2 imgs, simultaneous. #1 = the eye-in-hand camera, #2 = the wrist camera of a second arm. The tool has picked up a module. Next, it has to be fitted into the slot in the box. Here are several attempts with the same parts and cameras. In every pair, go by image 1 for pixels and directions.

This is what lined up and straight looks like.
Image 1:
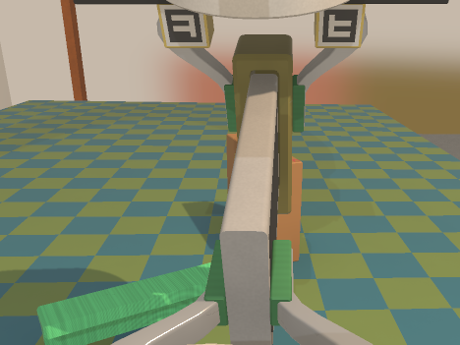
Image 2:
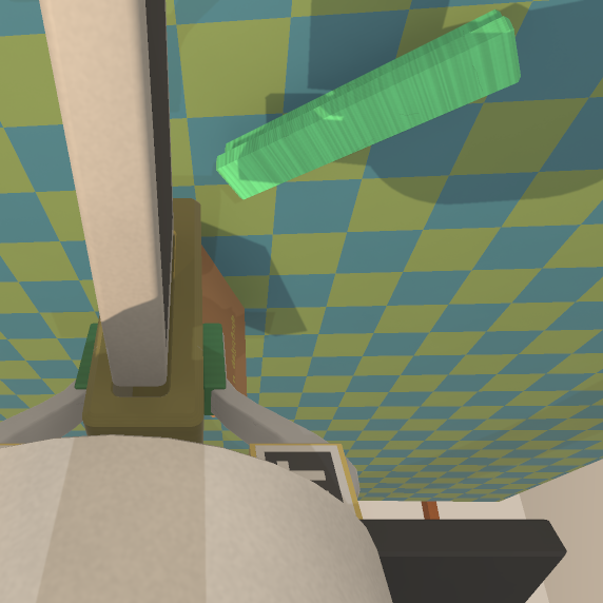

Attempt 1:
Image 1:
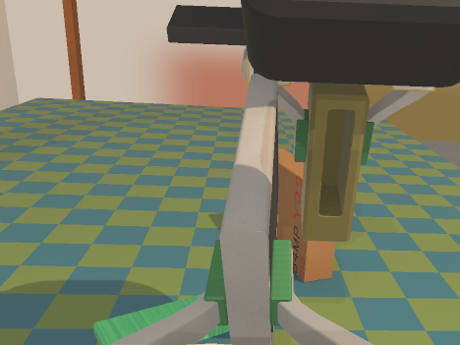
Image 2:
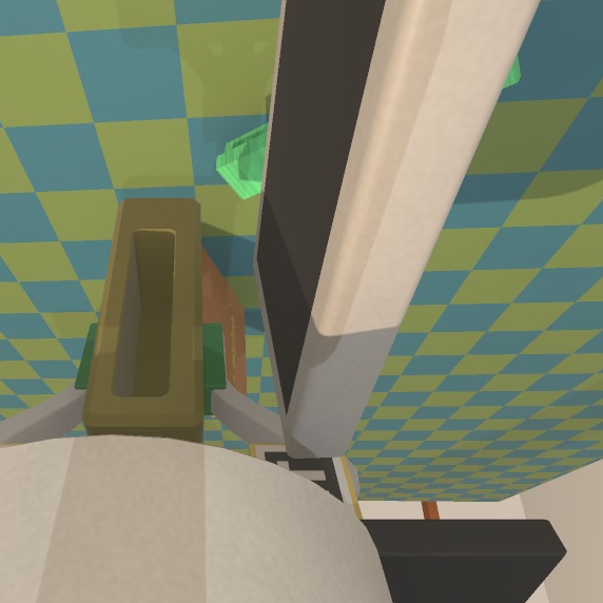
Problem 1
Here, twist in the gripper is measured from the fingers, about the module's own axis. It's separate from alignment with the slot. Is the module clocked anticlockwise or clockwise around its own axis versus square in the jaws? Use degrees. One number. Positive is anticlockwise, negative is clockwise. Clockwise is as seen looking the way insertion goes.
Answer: 0
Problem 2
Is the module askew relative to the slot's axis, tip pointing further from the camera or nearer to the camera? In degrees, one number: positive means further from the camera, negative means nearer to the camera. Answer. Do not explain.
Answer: 0
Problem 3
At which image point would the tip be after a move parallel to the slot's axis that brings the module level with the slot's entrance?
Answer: (265, 134)
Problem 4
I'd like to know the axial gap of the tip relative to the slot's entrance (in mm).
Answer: 2.1

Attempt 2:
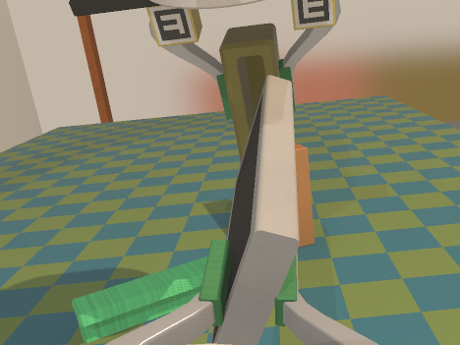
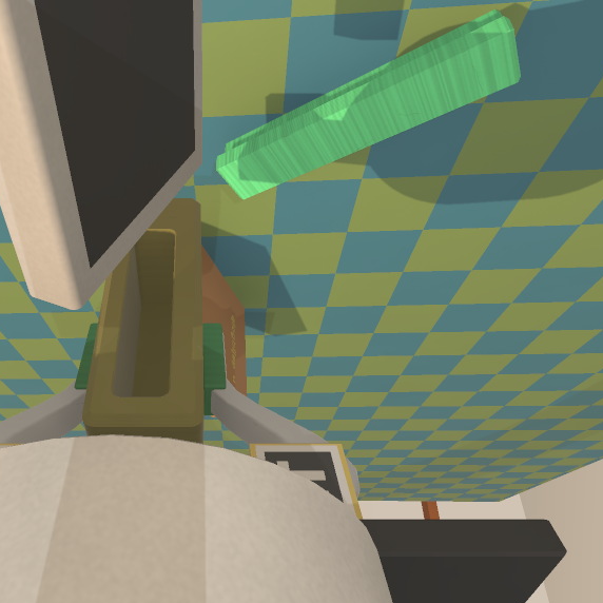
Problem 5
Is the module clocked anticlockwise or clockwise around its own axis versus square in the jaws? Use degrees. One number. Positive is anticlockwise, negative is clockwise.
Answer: -17
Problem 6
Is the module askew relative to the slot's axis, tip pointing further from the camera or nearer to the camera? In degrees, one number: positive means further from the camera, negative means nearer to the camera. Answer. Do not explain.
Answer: 0
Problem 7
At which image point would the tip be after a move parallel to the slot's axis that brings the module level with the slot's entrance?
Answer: (264, 115)
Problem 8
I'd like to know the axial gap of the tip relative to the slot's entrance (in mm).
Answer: 21.6

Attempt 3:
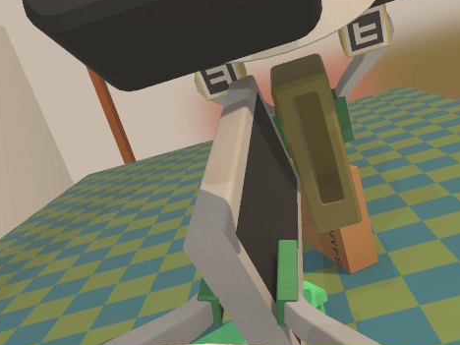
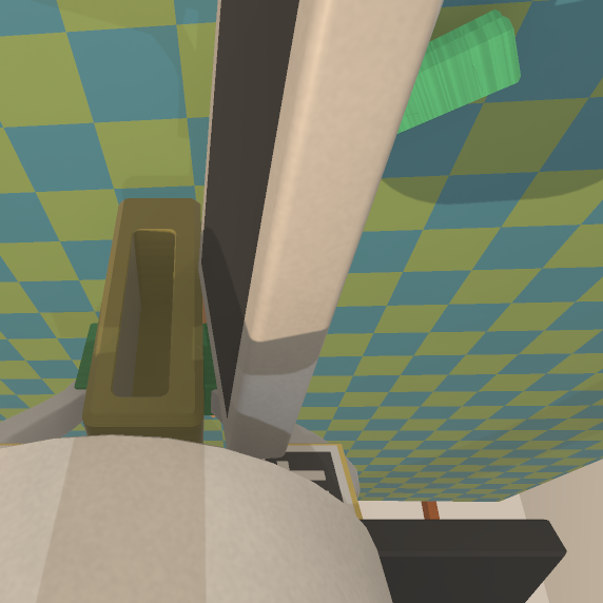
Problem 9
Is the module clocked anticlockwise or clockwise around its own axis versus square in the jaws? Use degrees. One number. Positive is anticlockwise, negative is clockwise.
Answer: 22
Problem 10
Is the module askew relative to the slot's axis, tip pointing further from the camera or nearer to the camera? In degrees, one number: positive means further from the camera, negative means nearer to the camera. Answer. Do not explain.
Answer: -1
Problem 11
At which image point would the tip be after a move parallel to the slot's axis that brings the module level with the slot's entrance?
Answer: (266, 135)
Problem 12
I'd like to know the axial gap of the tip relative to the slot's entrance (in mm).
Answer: 0.5

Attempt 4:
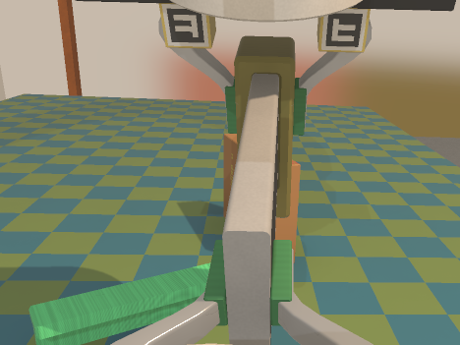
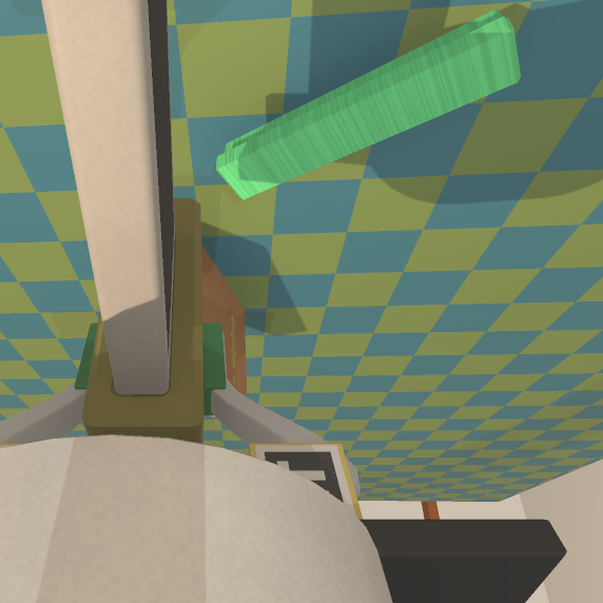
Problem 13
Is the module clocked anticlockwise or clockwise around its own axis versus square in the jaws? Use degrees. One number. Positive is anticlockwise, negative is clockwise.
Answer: -1
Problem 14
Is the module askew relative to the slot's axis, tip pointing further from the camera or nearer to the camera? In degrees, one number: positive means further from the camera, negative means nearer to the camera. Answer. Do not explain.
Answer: 0
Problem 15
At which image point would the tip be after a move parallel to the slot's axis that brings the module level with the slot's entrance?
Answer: (265, 136)
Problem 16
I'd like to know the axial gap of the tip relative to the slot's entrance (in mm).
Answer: 0.2
